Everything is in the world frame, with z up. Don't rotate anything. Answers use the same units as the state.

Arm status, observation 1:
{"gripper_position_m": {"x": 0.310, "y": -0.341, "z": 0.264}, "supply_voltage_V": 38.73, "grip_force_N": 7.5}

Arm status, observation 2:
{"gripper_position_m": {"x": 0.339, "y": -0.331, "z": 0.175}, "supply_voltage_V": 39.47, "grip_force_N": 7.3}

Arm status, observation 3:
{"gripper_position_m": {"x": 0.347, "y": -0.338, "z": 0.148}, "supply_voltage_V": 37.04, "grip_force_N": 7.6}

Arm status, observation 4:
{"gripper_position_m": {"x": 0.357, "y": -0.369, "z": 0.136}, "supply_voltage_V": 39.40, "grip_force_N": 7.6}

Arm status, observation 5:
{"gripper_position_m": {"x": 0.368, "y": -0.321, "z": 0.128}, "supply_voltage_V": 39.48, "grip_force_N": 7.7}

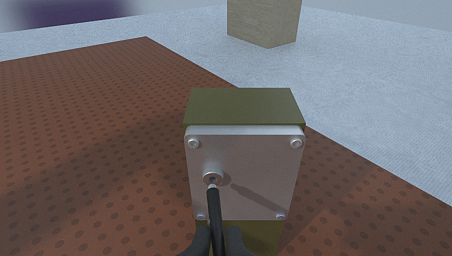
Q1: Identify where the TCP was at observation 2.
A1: {"x": 0.339, "y": -0.331, "z": 0.175}
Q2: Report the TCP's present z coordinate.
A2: 0.128
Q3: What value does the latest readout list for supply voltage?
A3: 39.48 V
